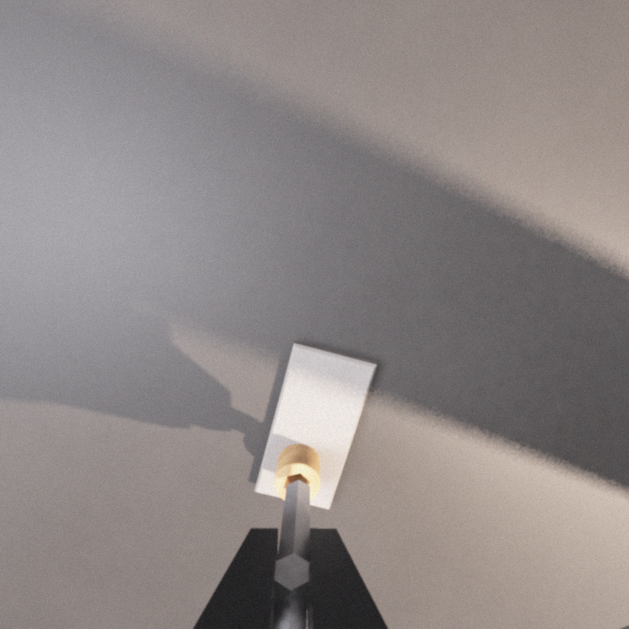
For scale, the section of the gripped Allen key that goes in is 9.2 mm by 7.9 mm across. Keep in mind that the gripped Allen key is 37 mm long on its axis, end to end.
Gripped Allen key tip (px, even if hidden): (298, 490)
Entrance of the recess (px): (296, 484)
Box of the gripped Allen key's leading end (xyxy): [287, 481, 308, 500]
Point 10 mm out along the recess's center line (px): (294, 506)
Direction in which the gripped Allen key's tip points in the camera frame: [0.00, -0.19, 0.98]
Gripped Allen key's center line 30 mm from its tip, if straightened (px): (290, 581)
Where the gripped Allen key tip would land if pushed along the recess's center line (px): (299, 475)
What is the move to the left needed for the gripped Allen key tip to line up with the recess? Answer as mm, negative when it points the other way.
0.6
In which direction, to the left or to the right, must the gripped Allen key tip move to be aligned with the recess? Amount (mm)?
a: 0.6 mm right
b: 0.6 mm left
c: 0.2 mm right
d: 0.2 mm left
b
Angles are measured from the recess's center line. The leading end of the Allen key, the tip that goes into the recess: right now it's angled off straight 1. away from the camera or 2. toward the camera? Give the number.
1
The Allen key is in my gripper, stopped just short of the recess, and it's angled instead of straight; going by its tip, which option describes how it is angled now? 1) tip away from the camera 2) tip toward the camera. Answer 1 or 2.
1
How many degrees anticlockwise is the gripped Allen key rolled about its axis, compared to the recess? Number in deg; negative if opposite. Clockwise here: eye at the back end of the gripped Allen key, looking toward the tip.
12
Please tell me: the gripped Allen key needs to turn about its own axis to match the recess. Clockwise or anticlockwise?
Clockwise
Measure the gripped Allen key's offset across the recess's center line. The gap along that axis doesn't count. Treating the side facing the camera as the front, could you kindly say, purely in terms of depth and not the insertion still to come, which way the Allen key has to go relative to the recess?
Toward the back
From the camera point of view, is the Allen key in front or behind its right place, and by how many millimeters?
In front, 3.8 mm
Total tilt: 2°
